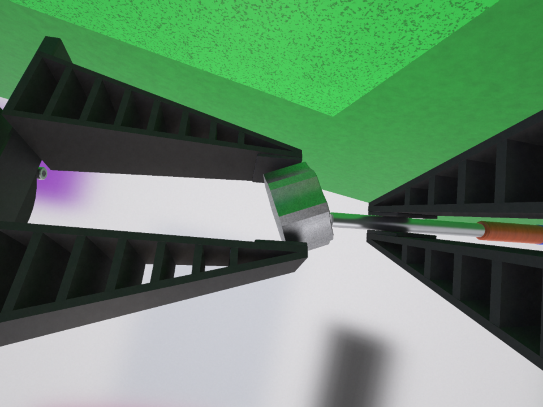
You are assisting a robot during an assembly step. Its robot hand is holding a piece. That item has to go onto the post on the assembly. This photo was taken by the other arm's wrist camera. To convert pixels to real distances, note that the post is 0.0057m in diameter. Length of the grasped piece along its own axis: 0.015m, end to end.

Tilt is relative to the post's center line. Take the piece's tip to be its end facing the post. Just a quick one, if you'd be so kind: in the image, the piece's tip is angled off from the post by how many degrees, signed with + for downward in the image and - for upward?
-21.4°

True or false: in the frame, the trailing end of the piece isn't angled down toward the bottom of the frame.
False

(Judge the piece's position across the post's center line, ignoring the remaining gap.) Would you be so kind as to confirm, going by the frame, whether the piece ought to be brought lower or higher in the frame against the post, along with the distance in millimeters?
Lower, 5.7 mm

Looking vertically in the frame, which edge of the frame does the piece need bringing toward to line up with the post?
The bottom edge

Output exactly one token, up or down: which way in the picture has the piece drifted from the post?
up

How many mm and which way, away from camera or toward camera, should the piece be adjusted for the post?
6.6 mm away from the camera.

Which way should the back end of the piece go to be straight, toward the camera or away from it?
Toward the camera, by 5.2°.

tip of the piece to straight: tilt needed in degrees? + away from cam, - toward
+5.2°

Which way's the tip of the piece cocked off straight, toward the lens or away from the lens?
Toward
